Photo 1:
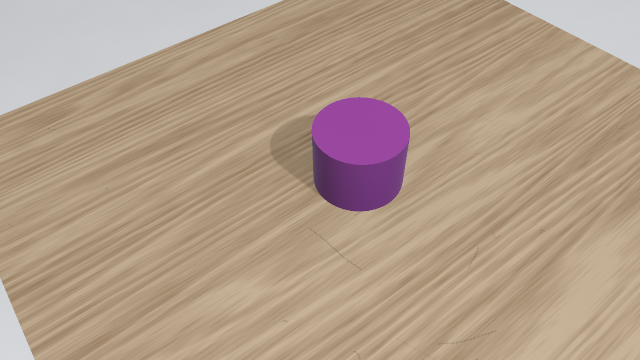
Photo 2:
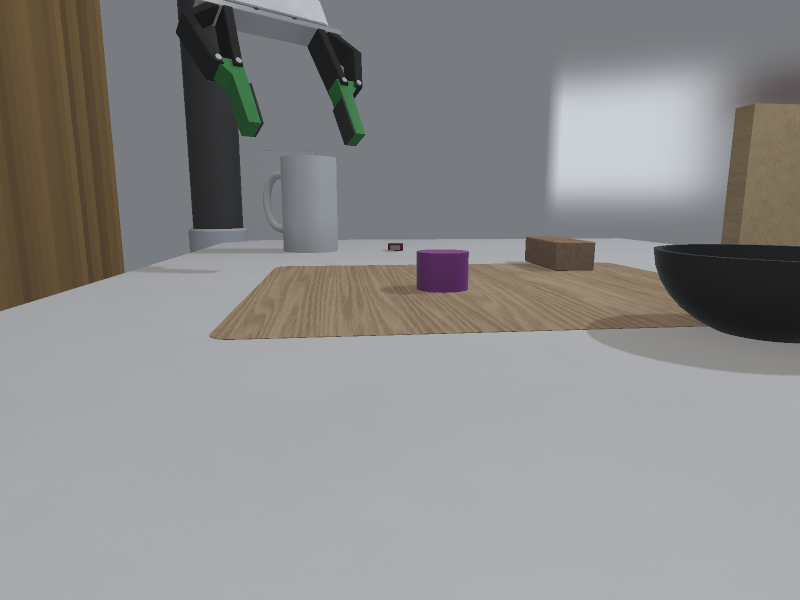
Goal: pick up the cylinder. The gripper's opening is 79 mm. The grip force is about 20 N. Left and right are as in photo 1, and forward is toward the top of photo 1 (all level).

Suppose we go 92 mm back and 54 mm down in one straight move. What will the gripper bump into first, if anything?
Nothing
